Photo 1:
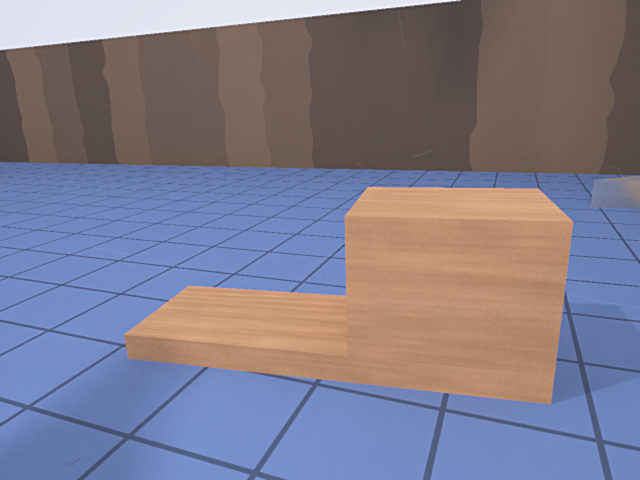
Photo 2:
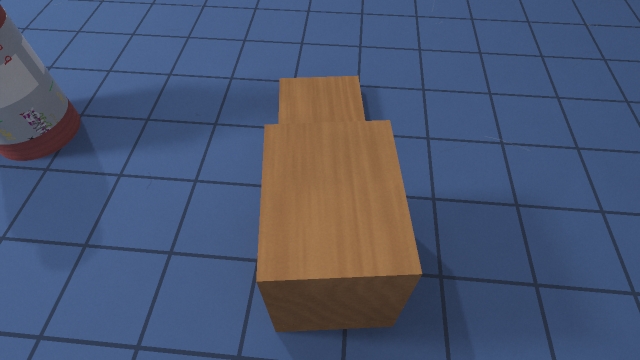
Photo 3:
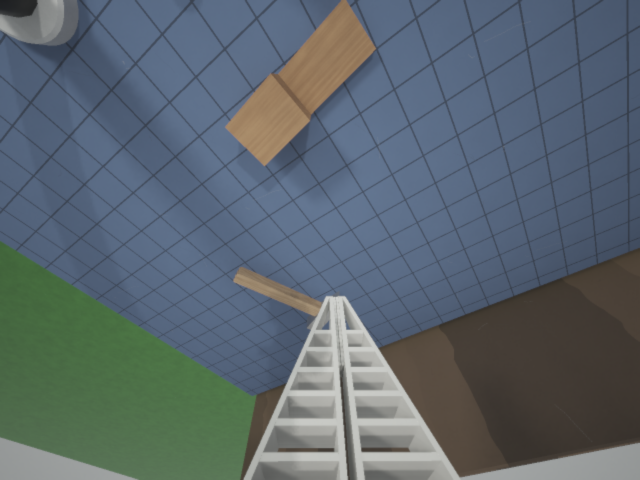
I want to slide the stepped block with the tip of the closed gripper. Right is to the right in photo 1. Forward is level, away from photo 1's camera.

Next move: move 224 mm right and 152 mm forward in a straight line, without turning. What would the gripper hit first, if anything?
Nothing
